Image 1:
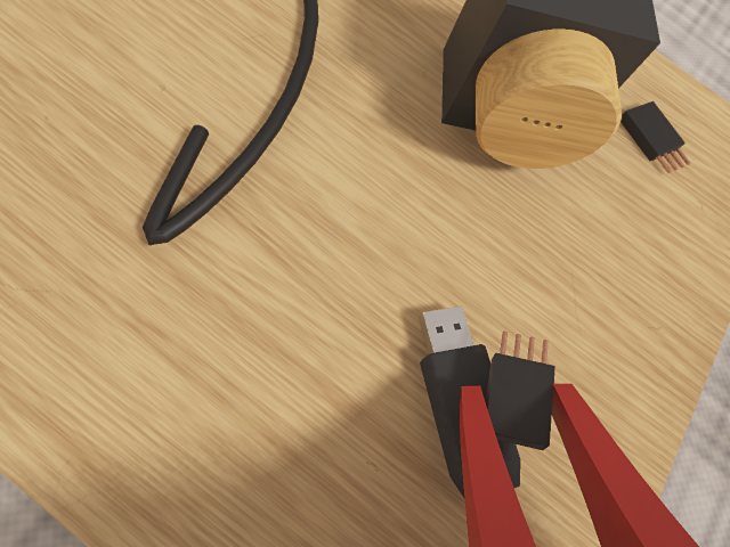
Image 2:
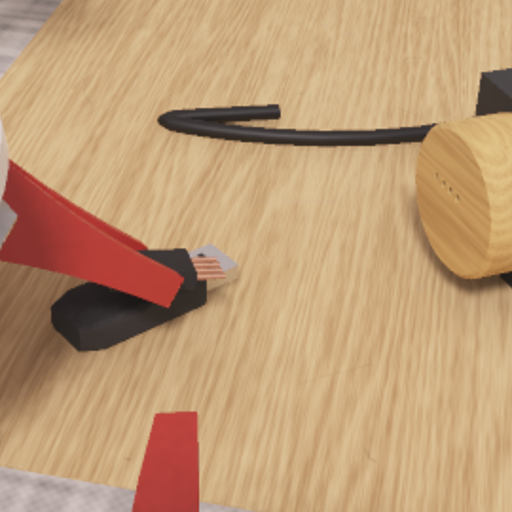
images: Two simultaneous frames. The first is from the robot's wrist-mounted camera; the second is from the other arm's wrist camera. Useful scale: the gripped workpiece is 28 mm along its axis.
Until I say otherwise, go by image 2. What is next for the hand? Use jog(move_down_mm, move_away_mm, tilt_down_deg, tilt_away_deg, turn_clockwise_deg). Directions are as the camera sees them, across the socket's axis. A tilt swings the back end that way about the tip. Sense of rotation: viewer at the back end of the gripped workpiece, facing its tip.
jog(-9.2, -8.5, 9, -6, 13)
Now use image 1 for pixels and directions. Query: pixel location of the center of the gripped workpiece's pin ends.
[525, 336]
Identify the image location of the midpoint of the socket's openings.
[541, 123]
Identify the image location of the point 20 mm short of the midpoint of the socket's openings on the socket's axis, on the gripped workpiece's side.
[545, 183]
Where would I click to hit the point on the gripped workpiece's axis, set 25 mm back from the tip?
[515, 431]
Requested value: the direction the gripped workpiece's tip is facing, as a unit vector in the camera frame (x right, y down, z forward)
[0.23, -0.85, 0.48]
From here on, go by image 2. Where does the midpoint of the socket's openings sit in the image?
[446, 187]
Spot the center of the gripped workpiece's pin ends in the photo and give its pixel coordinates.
[220, 267]
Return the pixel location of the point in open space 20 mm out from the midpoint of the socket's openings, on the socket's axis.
[375, 200]
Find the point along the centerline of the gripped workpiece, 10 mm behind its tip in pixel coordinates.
[180, 268]
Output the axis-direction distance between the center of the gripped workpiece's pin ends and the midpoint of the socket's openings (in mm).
60 mm
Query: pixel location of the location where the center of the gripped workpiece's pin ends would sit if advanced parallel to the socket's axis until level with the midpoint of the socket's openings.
[438, 225]
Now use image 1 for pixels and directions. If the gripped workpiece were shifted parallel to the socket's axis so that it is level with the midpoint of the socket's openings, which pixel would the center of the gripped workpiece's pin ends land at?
[517, 148]
